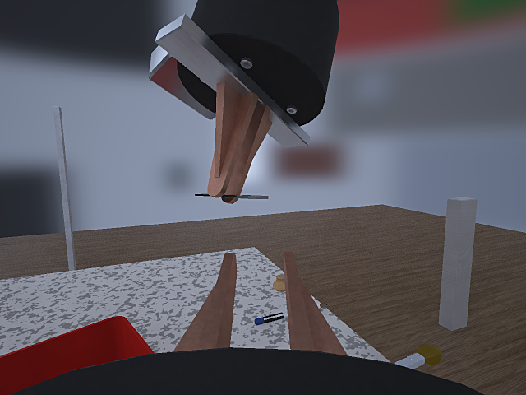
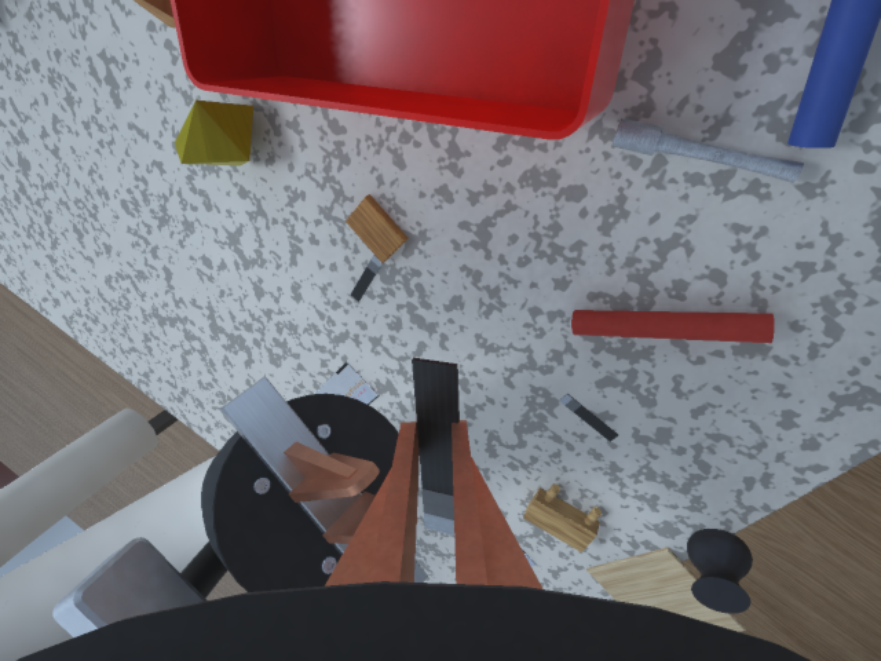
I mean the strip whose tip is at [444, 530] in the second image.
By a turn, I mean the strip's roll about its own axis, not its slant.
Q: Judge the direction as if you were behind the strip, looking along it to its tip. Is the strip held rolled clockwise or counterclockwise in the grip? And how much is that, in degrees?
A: Clockwise, 19°
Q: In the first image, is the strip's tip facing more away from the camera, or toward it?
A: Toward
